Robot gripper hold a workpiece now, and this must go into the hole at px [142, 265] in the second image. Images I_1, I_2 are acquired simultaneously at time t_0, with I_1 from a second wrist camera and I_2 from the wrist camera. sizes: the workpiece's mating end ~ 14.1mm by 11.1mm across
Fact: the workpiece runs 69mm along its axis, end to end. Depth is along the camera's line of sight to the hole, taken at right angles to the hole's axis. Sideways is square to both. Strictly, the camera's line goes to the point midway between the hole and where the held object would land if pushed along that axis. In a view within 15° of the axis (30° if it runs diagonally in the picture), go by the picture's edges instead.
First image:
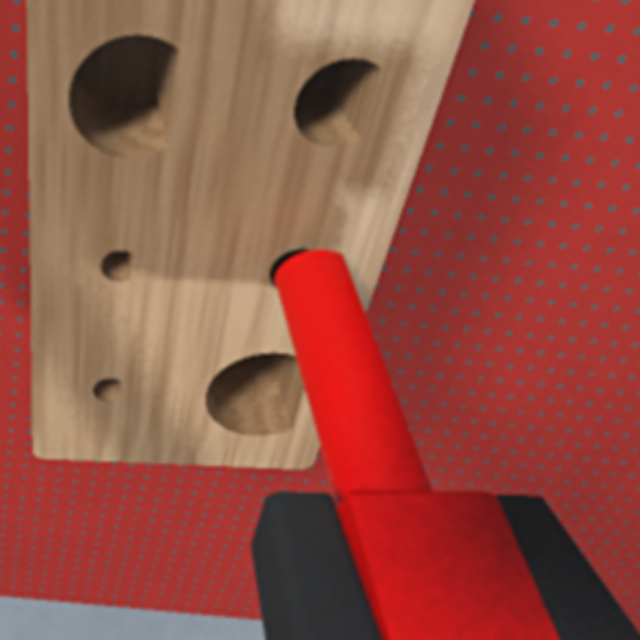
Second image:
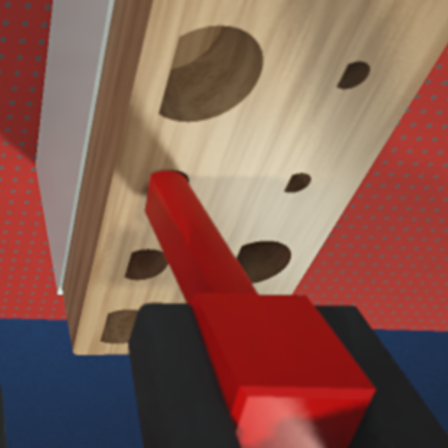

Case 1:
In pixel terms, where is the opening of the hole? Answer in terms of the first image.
[342, 104]
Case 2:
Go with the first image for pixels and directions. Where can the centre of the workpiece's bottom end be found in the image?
[312, 272]
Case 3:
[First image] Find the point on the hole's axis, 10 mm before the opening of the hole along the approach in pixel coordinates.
[361, 130]
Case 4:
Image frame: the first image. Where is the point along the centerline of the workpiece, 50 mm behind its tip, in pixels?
[398, 534]
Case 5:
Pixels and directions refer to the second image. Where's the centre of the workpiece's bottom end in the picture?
[161, 191]
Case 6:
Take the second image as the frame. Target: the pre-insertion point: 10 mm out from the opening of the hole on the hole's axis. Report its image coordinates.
[152, 293]
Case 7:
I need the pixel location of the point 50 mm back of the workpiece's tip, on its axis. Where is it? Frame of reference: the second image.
[241, 340]
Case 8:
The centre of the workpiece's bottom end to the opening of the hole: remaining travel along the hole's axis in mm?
1.5 mm
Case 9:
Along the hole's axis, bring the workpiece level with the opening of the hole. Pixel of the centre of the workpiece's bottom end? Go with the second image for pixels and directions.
[160, 187]
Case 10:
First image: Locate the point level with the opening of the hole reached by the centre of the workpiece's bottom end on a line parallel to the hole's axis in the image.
[309, 267]
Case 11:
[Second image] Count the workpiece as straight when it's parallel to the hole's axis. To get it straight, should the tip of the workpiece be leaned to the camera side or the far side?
Lean it 12° to the camera side.
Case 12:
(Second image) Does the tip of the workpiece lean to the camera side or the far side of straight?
It leans to the far side, by 12°.
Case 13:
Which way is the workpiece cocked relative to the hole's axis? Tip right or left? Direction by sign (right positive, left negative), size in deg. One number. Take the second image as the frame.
-3
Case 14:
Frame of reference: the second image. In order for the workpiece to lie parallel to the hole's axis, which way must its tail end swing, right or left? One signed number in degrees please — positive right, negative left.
-3
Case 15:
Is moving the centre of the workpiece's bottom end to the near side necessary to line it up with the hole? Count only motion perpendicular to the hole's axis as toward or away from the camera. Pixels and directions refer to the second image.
No
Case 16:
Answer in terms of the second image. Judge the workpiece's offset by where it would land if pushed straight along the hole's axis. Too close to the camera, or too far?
Too close.
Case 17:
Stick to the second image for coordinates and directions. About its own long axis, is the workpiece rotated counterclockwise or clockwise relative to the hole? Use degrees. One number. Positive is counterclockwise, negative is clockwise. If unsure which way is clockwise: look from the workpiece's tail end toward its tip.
0
